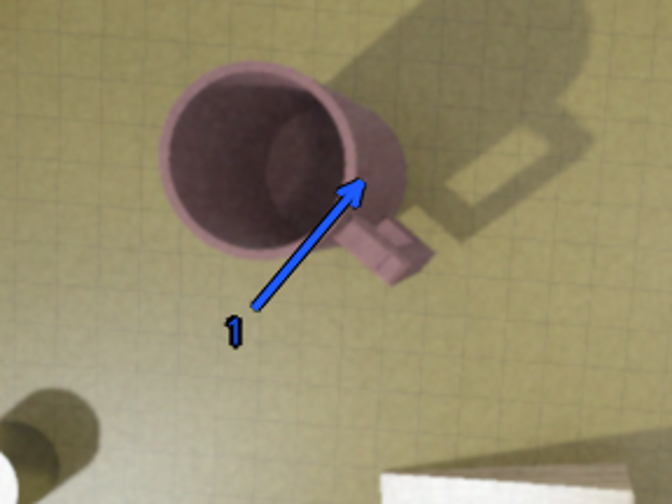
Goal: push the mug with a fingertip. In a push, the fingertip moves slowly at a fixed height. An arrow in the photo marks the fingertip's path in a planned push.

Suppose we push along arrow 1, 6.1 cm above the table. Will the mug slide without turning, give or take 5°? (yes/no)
no
